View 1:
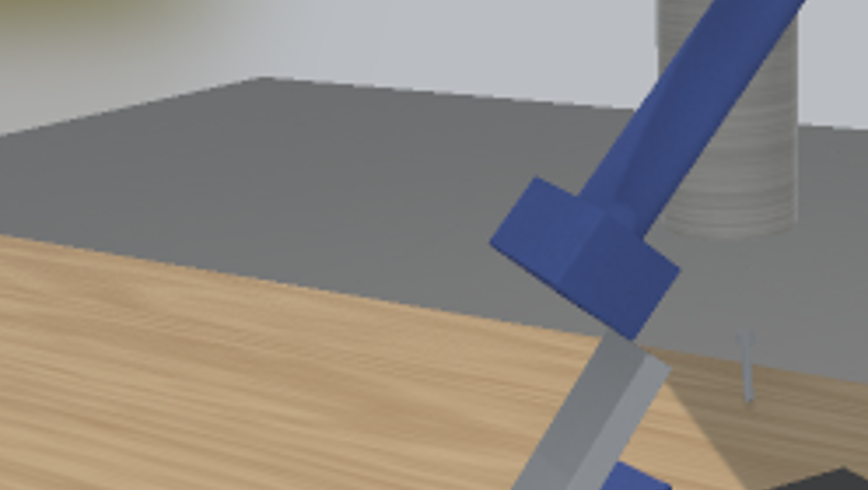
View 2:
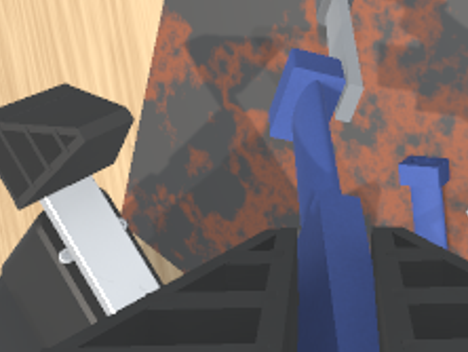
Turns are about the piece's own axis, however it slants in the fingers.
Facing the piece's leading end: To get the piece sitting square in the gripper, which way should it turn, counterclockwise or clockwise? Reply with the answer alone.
Clockwise
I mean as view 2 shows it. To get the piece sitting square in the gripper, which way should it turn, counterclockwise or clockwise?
Counterclockwise
